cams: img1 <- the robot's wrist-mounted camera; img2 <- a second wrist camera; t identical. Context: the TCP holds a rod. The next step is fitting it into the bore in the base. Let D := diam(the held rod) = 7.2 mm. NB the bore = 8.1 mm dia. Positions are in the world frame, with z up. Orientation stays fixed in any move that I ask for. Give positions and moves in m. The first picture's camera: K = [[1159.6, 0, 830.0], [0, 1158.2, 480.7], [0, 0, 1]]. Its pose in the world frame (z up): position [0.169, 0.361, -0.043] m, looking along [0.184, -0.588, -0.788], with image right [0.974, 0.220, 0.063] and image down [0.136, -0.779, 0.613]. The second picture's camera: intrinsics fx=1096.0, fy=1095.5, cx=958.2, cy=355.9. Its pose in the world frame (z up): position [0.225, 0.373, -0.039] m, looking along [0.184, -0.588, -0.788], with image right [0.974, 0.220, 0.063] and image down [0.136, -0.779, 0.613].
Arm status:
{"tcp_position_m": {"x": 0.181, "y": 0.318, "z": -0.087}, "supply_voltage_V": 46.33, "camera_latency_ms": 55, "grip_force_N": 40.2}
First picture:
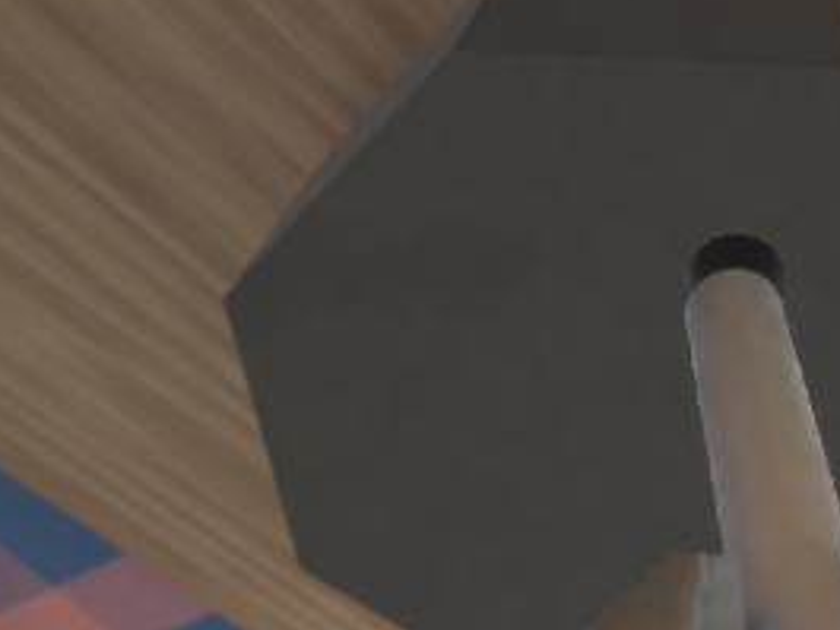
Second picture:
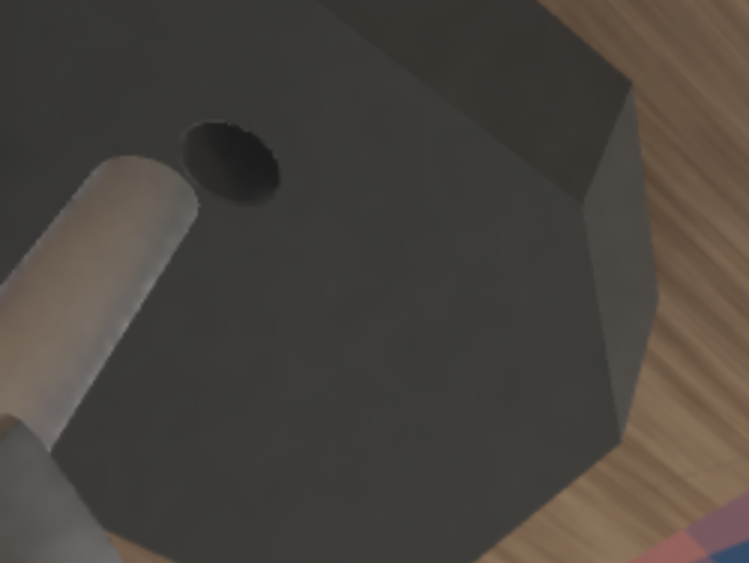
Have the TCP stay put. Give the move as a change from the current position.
{"x": 0.000, "y": 0.000, "z": 0.000}

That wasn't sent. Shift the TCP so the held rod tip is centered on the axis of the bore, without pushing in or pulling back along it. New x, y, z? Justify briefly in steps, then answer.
Now at {"x": 0.181, "y": 0.318, "z": -0.087}
Move by {"x": 0.001, "y": -0.003, "z": 0.000}
x: 0.181 + 0.001 = 0.182
y: 0.318 - 0.003 = 0.315
z: -0.087 + 0.000 = -0.087
Answer: {"x": 0.182, "y": 0.315, "z": -0.087}
